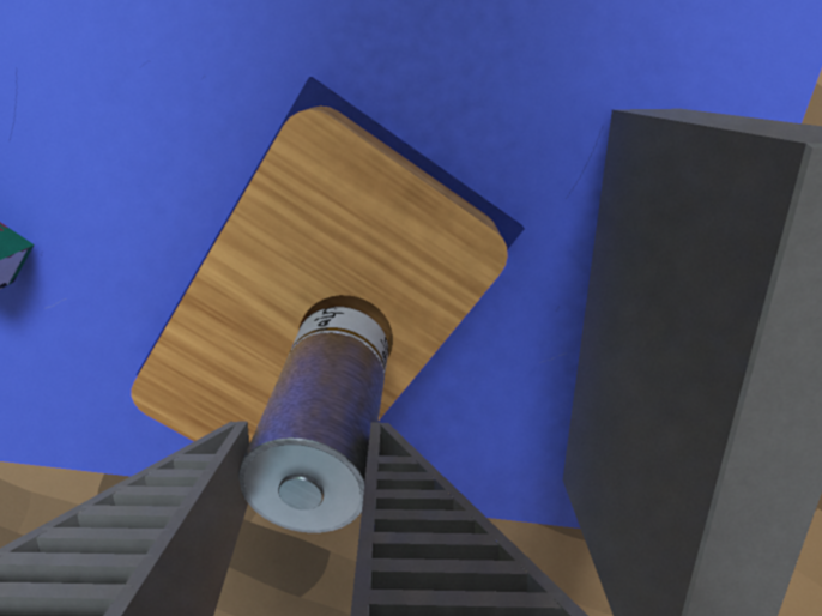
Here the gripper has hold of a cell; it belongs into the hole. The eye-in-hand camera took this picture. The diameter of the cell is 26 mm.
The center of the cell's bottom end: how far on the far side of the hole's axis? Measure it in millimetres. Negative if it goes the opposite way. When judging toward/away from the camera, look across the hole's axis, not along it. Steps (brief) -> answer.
Leading end at (342, 346), hole at (345, 338)
Gap along the axis ≈ 5.3 mm
Pushed straight in, it lands at (344, 337)
Its miss has a component of 0.8 px nearer to the camera
Scale that way ≈ 3.04 px/mm
Offset = 0.8 / 3.04 = 0.3 mm
Answer: -0.3

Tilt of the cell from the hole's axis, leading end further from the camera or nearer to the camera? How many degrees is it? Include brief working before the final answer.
Leading end at (342, 346)
50 mm back along its center line: (301, 489)
If it were straight, that would be at (311, 470)
The difference has a component of 21.6 px further from the camera
At about 4.02 px/mm, that's 21.6 / 4.02 = 5.4 mm
Its rear end leans asin(5.4 / 50) = 6° that way, so its leading end points nearer to the camera
Answer: 6 degrees nearer

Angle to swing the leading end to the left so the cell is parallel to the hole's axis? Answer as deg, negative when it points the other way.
1

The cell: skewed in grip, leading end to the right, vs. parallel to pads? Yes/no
yes

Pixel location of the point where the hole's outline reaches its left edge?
(299, 327)

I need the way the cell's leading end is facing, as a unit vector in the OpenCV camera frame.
[0.10, -0.45, 0.89]
